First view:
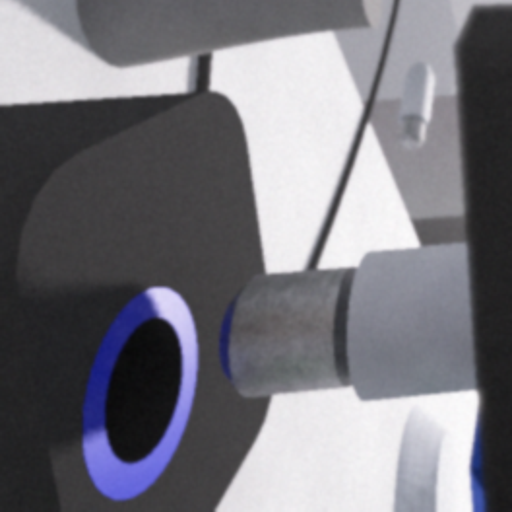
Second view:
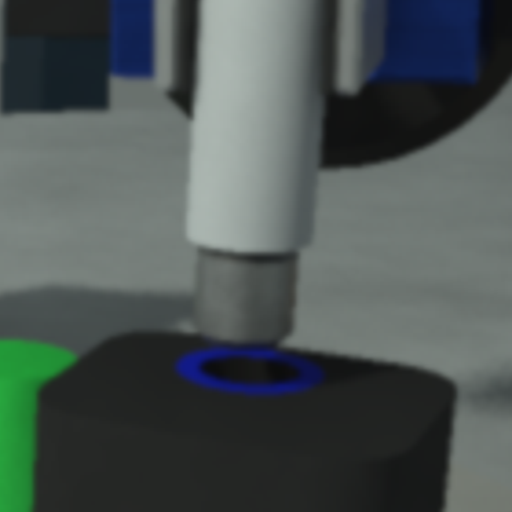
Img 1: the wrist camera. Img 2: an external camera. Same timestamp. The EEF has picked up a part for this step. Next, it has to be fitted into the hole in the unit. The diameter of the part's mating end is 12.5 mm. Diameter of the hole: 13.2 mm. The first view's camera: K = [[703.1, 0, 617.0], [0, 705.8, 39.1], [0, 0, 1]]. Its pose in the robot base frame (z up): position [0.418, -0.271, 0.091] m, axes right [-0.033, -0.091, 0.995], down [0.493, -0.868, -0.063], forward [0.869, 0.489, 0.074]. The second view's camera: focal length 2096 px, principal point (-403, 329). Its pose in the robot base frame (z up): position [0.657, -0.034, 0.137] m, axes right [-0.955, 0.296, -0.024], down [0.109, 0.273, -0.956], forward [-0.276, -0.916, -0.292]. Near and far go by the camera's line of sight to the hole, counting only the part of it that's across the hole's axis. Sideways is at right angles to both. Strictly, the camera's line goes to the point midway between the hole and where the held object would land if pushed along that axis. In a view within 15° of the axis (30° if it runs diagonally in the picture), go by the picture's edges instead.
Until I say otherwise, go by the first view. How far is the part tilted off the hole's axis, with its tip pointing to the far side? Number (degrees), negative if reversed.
0.0
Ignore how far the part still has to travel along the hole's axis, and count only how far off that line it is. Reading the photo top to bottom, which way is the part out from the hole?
Toward the top
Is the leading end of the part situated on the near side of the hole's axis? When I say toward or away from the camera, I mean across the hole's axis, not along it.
No
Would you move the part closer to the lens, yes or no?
Yes
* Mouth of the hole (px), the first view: (146, 387)
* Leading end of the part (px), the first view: (238, 335)
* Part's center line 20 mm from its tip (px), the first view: (423, 318)
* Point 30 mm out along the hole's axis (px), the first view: (451, 358)
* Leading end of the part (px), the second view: (241, 341)
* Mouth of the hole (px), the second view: (249, 370)
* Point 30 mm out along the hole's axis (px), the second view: (264, 149)
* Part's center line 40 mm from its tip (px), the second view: (262, 34)
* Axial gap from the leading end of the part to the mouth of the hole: 6 mm
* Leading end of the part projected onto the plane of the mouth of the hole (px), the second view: (238, 385)
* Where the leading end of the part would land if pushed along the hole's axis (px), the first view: (181, 340)
